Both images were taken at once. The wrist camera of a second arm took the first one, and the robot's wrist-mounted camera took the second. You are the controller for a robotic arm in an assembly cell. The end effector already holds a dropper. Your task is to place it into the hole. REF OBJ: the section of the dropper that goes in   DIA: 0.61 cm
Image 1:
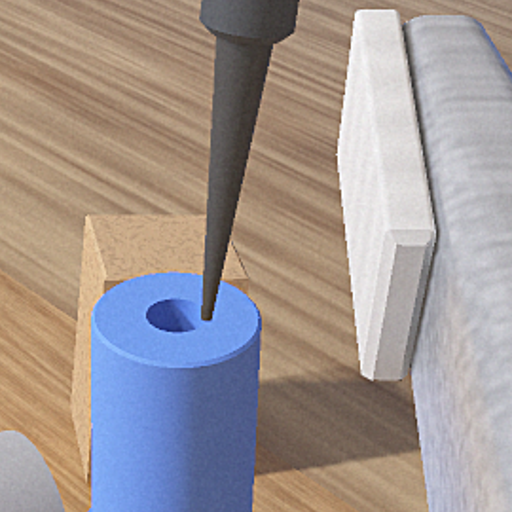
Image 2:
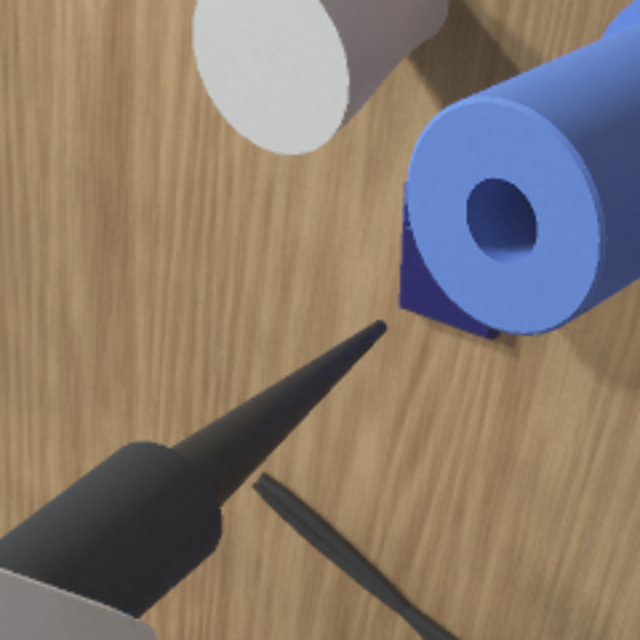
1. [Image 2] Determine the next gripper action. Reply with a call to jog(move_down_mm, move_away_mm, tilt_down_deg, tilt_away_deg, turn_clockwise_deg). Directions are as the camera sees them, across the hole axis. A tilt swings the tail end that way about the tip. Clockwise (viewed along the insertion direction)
jog(-2.8, -11.4, -6, 6, 0)
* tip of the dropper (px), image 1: x=206, y=319
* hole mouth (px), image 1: x=176, y=315
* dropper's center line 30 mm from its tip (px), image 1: x=242, y=57
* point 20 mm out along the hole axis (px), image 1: x=179, y=163
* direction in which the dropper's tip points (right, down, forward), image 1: [-0.11, 0.95, 0.31]
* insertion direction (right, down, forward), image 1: [0.00, 0.91, 0.41]
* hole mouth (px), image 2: x=501, y=221
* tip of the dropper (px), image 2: x=381, y=326
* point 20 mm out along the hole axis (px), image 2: x=357, y=297
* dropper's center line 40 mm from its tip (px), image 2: x=113, y=545
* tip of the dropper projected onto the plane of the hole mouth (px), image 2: x=427, y=300
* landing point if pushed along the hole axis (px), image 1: x=204, y=372
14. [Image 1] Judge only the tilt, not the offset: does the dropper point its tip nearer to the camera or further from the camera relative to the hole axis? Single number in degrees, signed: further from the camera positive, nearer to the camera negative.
-6
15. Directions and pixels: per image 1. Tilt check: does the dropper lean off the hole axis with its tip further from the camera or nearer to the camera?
nearer
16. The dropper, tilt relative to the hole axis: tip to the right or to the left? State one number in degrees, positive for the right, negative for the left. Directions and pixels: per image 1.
-5
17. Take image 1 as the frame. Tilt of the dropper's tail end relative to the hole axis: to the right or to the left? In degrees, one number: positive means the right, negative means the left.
+5
